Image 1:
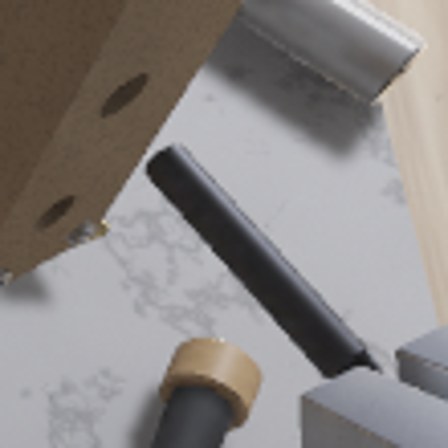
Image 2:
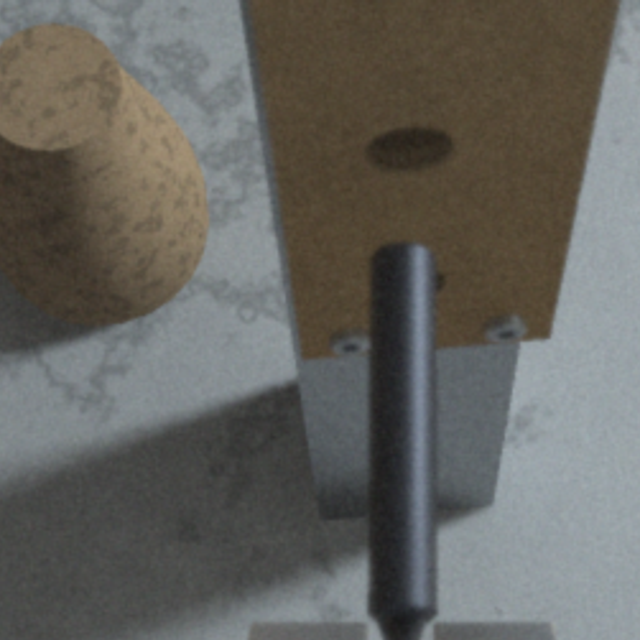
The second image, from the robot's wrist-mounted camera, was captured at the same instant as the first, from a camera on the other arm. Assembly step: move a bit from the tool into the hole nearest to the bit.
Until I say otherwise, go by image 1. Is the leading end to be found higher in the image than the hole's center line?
no
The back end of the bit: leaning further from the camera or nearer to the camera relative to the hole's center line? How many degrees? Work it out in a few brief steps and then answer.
If it were straight, the bit would be seen about 76° from end-on
It's seen about 72° from end-on
Its back end leans 76 - 72 = 4° nearer to the camera, so its leading end points further from the camera
Final answer: 4 deg nearer
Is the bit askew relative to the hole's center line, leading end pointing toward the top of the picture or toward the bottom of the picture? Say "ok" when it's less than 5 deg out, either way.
ok
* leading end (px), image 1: (160, 156)
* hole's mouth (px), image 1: (124, 95)
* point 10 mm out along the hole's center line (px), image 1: (182, 150)
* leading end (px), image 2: (402, 253)
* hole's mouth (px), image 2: (409, 150)
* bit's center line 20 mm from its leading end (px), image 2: (402, 471)
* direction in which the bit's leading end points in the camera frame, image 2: [0.00, -0.97, 0.25]
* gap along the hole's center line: 8.8 mm
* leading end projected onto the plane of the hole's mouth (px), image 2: (393, 162)
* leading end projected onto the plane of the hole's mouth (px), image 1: (111, 108)
